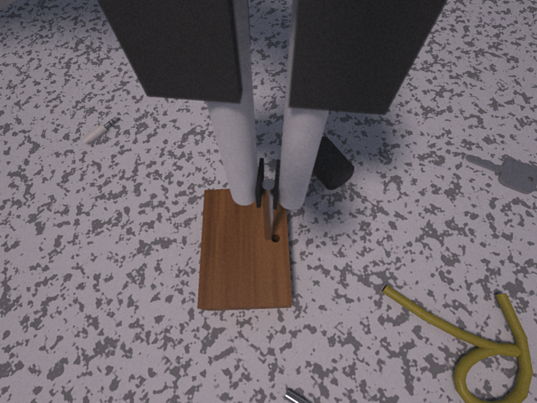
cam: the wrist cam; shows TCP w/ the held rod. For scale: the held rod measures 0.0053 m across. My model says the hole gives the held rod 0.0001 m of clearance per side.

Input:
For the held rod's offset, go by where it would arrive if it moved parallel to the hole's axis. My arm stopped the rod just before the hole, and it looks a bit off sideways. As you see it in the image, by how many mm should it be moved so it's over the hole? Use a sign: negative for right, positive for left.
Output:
-4.4 mm
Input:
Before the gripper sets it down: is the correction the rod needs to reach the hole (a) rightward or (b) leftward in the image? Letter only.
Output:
a
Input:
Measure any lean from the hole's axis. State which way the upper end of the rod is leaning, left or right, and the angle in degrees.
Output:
Right, 3 degrees
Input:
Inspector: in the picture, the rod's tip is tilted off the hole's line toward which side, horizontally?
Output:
Left
